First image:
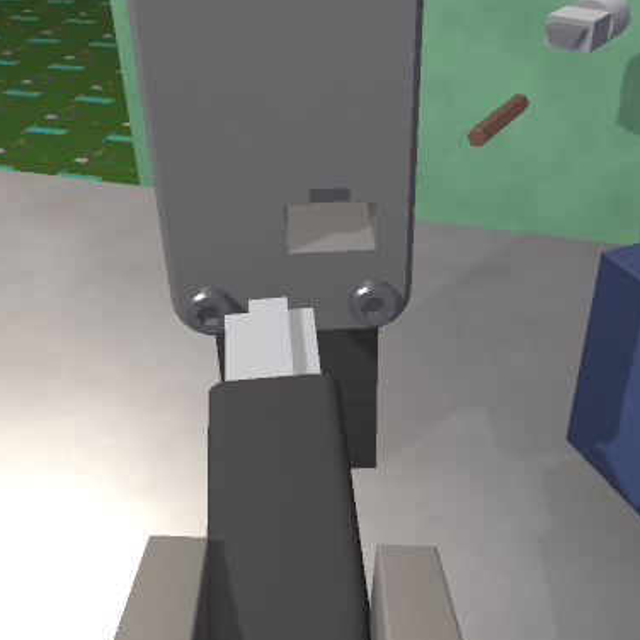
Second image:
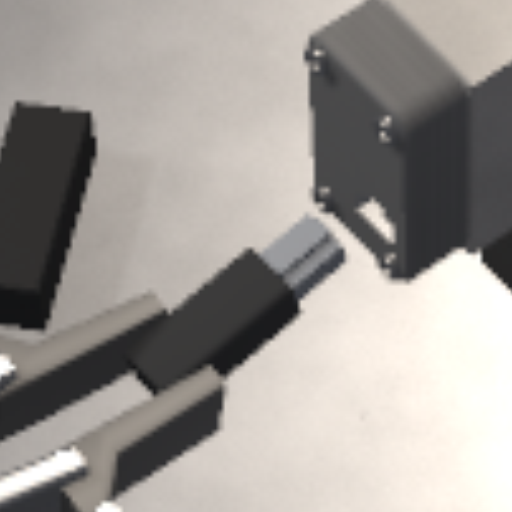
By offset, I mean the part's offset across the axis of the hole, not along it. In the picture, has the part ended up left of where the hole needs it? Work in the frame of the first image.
Yes

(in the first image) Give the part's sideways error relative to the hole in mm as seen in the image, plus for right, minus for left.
-9 mm

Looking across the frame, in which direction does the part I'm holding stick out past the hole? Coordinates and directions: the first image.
To the left.

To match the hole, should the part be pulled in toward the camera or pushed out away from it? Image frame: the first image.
Pulled in

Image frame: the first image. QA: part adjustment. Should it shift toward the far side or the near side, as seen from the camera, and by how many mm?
Near side, 11 mm

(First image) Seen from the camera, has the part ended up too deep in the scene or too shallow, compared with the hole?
Too deep

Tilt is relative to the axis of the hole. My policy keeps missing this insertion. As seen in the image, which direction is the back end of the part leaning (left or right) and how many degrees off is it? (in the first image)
Right, 2.4 degrees

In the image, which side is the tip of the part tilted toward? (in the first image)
Left

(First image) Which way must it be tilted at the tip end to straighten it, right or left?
right

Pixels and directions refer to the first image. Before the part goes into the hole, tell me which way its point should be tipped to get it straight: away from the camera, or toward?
Away

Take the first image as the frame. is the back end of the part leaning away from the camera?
yes
